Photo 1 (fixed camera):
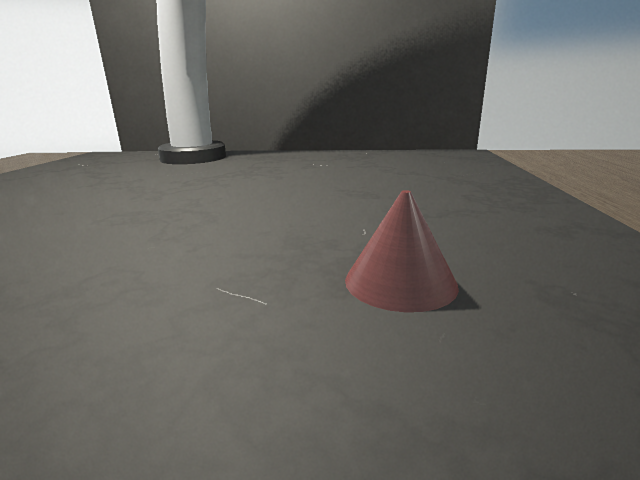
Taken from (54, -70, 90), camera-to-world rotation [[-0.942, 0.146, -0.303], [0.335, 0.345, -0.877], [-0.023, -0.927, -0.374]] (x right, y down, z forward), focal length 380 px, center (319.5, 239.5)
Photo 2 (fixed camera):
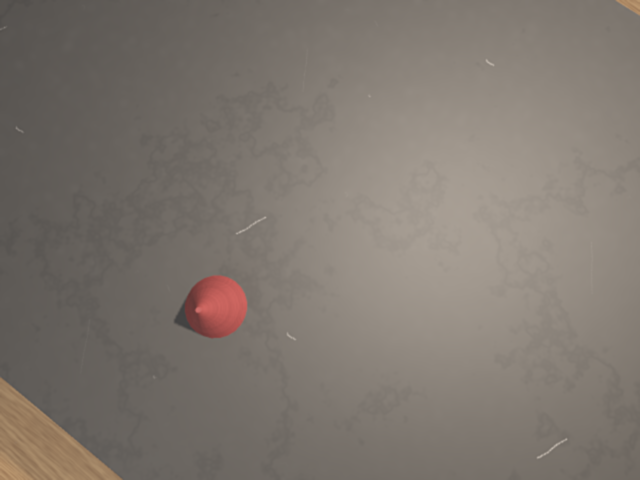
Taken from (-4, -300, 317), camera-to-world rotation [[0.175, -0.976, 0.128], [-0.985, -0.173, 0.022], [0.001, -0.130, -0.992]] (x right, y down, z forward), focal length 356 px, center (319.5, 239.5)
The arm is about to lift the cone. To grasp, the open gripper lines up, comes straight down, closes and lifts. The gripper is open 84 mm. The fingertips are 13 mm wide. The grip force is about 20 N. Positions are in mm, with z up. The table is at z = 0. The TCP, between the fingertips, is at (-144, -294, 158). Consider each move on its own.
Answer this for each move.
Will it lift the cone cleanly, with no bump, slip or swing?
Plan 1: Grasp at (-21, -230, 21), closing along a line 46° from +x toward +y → No
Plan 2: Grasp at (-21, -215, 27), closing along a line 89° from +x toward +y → No
